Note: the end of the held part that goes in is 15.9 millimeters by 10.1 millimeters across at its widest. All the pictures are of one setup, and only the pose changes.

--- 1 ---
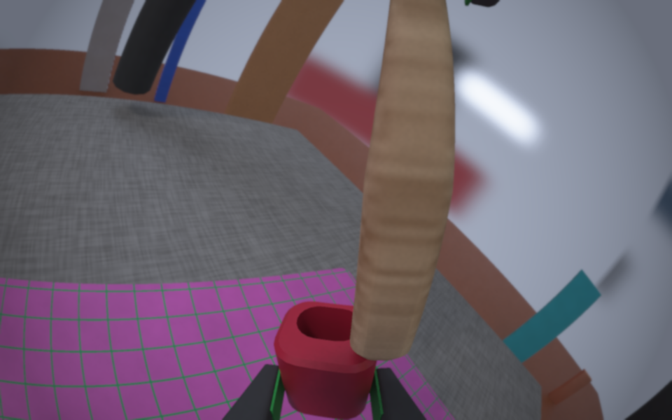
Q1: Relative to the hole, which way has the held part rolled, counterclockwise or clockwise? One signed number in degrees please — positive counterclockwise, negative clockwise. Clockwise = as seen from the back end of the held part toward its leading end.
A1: 2.5

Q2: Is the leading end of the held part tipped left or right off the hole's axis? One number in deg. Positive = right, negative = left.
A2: -0.8

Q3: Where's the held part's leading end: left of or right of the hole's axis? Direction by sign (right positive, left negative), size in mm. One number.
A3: 14.7
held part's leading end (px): (378, 351)

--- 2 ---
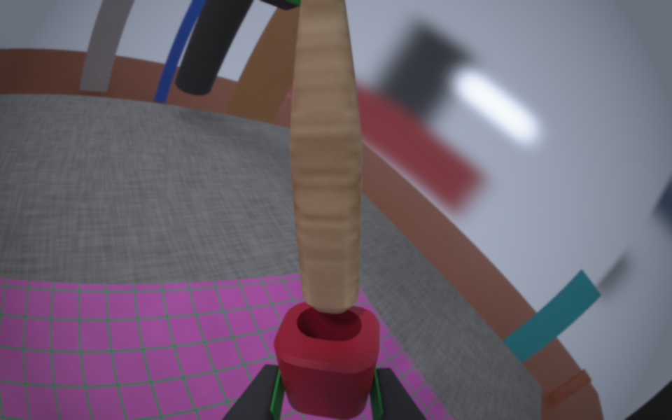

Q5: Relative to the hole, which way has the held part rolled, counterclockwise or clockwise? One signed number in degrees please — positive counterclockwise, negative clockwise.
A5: 0.9

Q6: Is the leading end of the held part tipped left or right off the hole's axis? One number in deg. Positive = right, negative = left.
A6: 2.0

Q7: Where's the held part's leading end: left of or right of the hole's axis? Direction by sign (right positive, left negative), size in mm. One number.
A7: 0.5
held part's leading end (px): (331, 305)
